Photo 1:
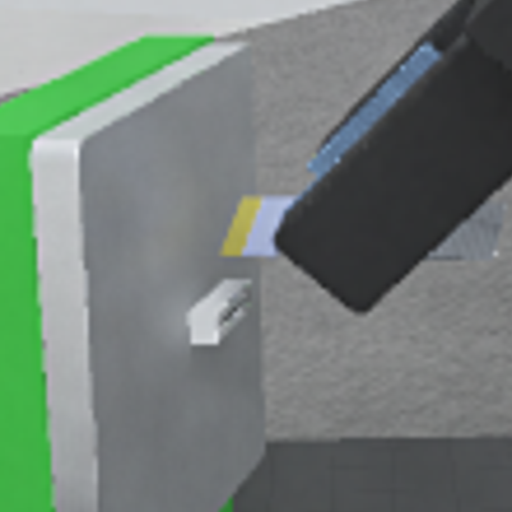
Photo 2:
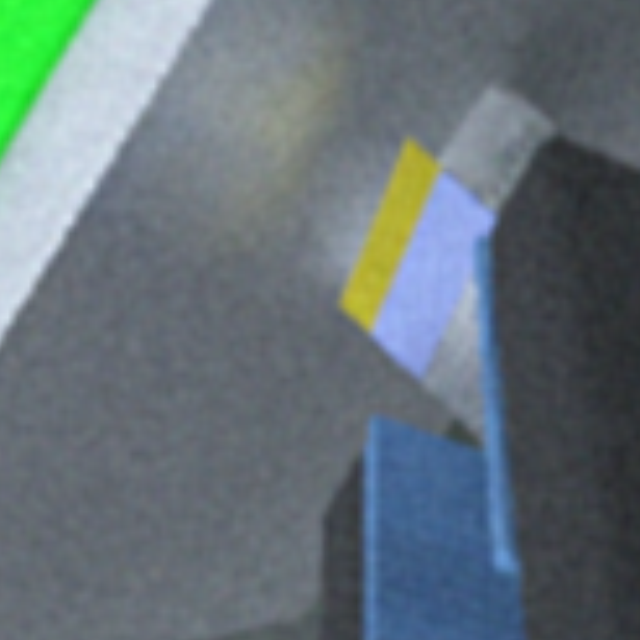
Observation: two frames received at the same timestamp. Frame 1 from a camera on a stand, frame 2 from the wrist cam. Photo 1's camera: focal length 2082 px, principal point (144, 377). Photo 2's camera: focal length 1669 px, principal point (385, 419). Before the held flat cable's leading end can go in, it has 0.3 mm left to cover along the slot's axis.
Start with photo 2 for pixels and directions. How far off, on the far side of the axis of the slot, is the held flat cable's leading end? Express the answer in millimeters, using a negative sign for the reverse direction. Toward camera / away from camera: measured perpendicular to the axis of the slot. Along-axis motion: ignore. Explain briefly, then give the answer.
Photo 2: tip at (373, 224), slot at (469, 227)
Photo 1: tip at (231, 226), slot at (234, 311)
Let g be the gap along the axis, d the offset away from photo 2's camera, and s the offset downward in photo 2
s ≈ 5.3 mm
In photo 2 it looks -5.8 mm out along the axis: 0.92 g + 0.4 d - 0.01 s = -5.8
In photo 1 it looks -15.1 mm across the axis (down is positive): 1.0 d + 0.02 s = -15.1
Solving: g = 0.4 mm, d = -15.2 mm
Answer: -15.2
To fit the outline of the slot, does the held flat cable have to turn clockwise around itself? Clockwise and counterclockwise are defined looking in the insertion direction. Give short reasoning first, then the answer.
Across its tip, its midline runs from (342, 300) to (407, 141)
Matched to the slot, that would run from (318, 305) to (431, 140)
So it's rolled about 22° counterclockwise
Answer: yes
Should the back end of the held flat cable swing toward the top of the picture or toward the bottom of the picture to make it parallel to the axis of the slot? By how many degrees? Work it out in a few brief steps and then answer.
Tip at (373, 224)
10 mm back along its center line: (458, 302)
If it were straight, that would be at (457, 303)
The difference has a component of 1.8 px toward the top of the picture
At about 12.88 px/mm, that's 1.8 / 12.88 = 0.1 mm
Its back end leans asin(0.1 / 10) = 1° that way, so its tip points toward the bottom of the picture
Answer: down, 1°
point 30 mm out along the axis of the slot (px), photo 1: (398, 319)
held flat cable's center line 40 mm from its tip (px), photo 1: (455, 230)
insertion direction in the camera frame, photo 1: [-0.94, -0.05, 0.32]
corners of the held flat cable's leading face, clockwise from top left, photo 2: (405, 142), (409, 140), (344, 300), (340, 301)
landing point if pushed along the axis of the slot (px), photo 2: (371, 221)
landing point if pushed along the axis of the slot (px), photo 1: (229, 226)
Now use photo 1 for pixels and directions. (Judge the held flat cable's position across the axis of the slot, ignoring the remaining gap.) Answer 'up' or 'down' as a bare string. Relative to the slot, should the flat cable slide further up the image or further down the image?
down
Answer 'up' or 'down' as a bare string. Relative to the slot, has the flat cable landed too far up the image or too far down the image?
up
